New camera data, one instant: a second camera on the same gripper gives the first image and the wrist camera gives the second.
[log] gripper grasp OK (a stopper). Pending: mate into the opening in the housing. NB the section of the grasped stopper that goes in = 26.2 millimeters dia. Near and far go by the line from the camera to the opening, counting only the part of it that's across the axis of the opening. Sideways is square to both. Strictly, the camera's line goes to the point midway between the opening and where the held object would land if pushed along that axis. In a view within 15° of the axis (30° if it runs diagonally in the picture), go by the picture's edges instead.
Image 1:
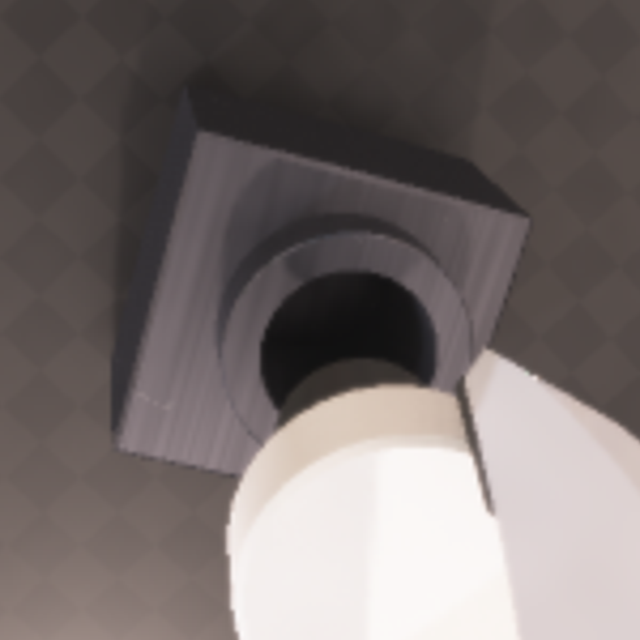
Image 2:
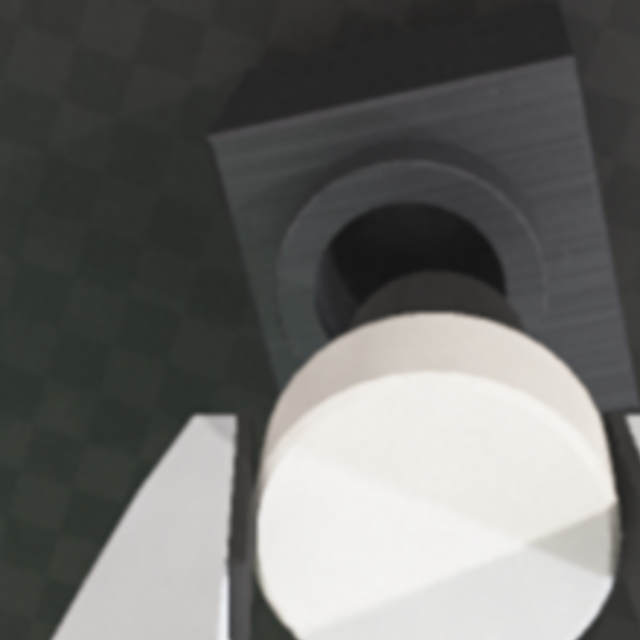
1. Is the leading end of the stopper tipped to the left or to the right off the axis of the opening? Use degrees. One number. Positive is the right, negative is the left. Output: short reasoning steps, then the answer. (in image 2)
Leading end at [436, 356]
30 mm back along its center line: [434, 475]
If it were straight, that would be at [430, 465]
The difference has a component of 4.7 px to the right
At about 9.42 px/mm, that's 4.7 / 9.42 = 0.5 mm
Its back end leans asin(0.5 / 30) = 1° that way, so its leading end points to the left
=> -1

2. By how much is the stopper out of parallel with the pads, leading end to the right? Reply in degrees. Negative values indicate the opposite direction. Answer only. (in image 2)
+5

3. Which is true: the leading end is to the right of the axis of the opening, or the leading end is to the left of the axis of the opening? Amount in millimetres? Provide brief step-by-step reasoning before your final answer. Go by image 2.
Leading end at [436, 356], opening at [409, 294]
Gap along the axis ≈ 22.2 mm
Pushed straight in, it lands at [440, 294]
Its miss has a component of 30.6 px to the right
Scale that way ≈ 7.32 px/mm
Offset = 30.6 / 7.32 = 4.2 mm
=> right, 4.2 mm

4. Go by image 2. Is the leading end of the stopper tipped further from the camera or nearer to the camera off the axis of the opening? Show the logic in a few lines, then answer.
If it were straight, the stopper would be seen about 23° from end-on
It's seen about 25° from end-on
Its back end leans 25 - 23 = 2° further from the camera, so its leading end points nearer to the camera
=> nearer
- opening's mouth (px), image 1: [349, 357]
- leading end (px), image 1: [359, 439]
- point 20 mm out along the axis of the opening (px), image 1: [372, 407]
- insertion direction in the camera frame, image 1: [-0.11, -0.38, 0.92]
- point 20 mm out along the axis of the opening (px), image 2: [403, 349]
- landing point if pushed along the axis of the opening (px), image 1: [335, 381]

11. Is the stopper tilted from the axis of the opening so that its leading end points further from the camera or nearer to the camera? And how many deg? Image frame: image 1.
further, 1 degree

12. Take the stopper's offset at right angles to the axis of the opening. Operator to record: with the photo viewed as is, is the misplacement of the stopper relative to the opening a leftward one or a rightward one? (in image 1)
Leftward

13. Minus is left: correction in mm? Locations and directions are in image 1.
3.3 mm
